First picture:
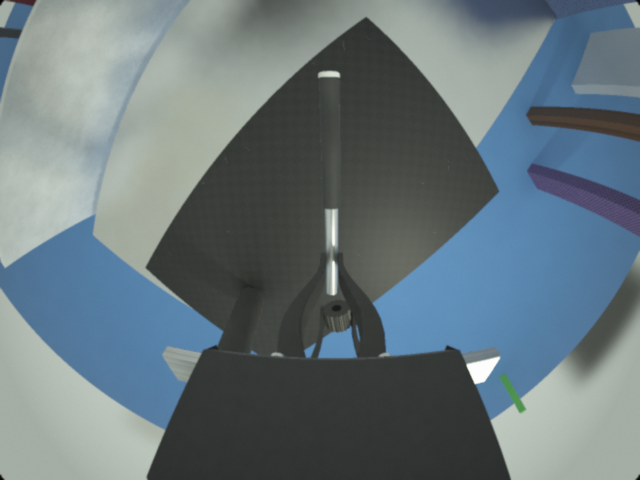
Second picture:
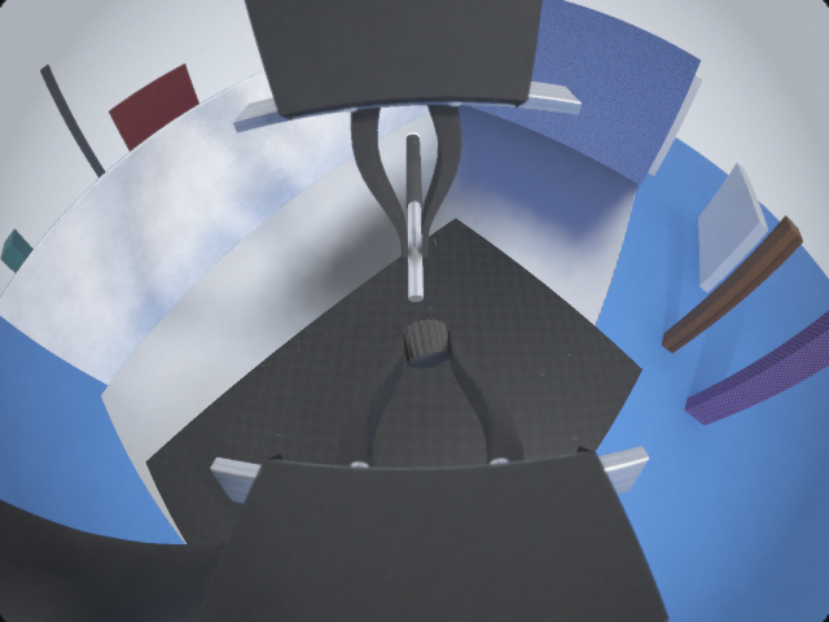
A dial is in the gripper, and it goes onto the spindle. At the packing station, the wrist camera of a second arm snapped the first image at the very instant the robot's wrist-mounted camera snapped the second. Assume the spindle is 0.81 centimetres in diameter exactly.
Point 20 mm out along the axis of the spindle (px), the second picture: [416, 333]
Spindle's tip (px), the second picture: [416, 298]
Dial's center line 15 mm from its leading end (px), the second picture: [429, 356]
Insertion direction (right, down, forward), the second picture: [-0.01, -0.91, 0.42]
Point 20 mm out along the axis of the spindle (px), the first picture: [331, 310]
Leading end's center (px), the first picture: [336, 308]
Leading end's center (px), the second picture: [424, 329]
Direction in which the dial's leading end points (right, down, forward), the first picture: [-0.17, -0.90, -0.40]
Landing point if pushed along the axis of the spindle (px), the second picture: [423, 298]
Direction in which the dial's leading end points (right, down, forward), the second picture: [-0.15, -0.86, 0.49]
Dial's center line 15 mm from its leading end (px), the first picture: [338, 321]
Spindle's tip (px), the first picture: [331, 291]
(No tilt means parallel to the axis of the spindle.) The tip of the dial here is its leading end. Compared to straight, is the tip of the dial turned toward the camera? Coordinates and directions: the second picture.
No
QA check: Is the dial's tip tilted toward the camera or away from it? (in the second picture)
The tip is tilted 4.7° away from the camera.
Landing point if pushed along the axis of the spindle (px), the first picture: [336, 291]
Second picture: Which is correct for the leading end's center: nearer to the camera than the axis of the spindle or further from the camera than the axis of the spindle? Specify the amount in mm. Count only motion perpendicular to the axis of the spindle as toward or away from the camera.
Further, 0.1 mm
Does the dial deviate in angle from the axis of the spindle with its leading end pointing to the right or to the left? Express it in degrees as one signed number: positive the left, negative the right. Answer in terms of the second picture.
+8.2
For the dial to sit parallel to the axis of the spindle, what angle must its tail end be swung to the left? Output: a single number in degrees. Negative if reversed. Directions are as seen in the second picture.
+8.2
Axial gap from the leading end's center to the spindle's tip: 18.0 mm
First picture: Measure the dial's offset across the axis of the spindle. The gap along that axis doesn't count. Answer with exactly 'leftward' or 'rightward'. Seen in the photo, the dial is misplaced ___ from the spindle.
rightward
